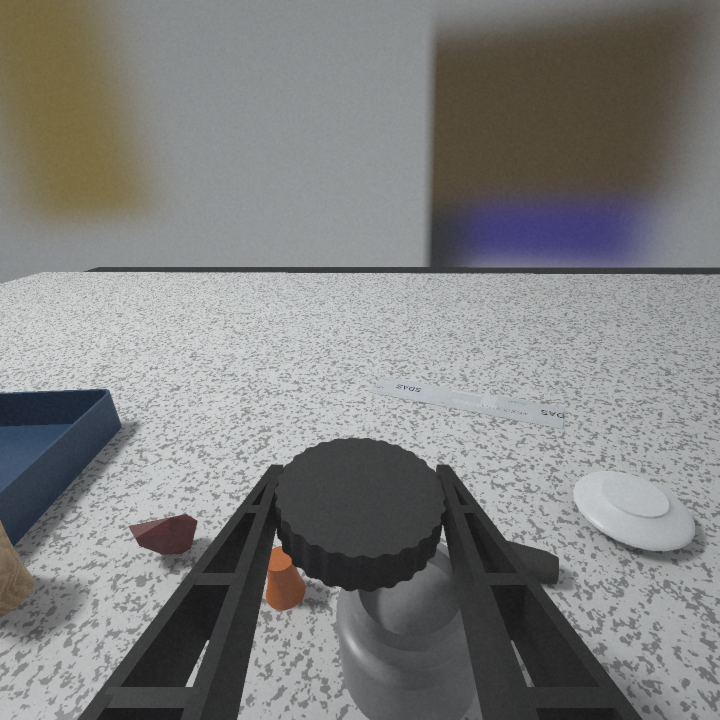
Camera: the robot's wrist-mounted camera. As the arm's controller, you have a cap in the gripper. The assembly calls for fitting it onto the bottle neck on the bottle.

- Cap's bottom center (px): (358, 517)
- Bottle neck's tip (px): (409, 582)
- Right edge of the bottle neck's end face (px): (470, 582)
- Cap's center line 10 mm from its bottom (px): (360, 494)
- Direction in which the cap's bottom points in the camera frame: [-0.05, 0.91, 0.41]
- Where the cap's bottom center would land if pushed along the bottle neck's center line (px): (364, 600)
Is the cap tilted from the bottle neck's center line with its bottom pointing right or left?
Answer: Left
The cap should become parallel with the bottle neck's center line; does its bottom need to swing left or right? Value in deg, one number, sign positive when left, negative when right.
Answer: -5.7
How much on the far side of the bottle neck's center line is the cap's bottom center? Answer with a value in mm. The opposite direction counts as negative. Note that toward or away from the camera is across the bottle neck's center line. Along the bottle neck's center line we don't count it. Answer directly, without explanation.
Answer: -7.4
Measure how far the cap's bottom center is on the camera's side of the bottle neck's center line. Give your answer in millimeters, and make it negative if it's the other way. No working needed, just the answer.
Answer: +7.4
